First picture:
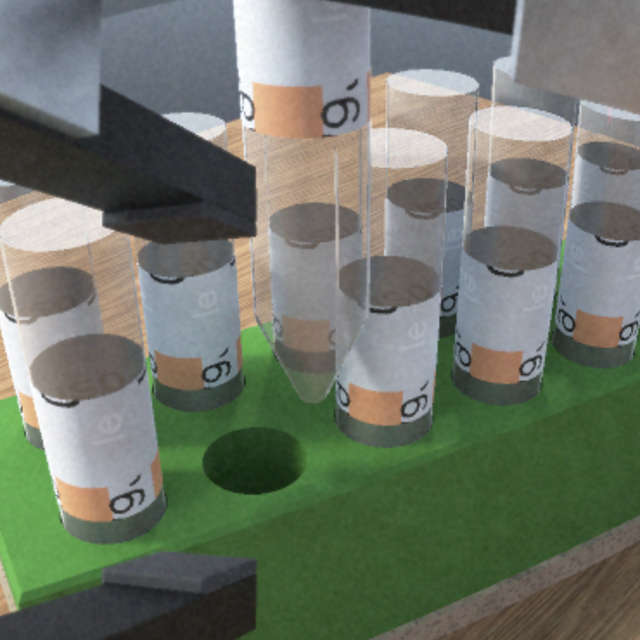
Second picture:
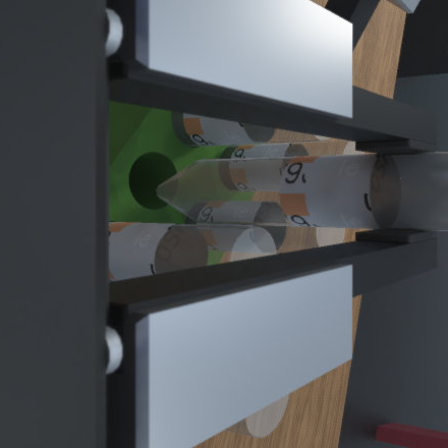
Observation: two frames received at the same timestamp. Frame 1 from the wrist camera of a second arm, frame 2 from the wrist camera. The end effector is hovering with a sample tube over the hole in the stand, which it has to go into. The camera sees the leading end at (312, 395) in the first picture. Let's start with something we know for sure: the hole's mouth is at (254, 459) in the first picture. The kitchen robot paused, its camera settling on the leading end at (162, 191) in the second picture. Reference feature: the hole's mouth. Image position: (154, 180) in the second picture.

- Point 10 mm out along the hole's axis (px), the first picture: (252, 423)
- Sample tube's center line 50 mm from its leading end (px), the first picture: (308, 170)
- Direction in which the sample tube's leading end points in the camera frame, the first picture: [0.08, 0.81, 0.58]
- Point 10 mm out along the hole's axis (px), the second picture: (173, 180)
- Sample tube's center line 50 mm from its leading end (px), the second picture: (274, 191)
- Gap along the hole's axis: 18.5 mm
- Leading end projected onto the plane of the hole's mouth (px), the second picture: (127, 191)
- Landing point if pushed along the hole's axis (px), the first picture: (313, 463)
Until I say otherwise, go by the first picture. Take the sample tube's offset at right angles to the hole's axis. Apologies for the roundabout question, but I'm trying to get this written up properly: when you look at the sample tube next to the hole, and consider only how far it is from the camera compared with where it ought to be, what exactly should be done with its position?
Move it farther from the camera
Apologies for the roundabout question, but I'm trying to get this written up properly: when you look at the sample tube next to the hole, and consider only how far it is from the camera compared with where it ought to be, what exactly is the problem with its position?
It's too close to the camera
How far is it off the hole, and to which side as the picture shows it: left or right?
12.9 mm to the right
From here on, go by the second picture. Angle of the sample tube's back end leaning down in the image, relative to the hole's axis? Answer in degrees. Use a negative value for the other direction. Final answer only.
0
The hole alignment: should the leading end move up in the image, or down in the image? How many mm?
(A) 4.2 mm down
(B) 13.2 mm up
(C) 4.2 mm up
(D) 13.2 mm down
C
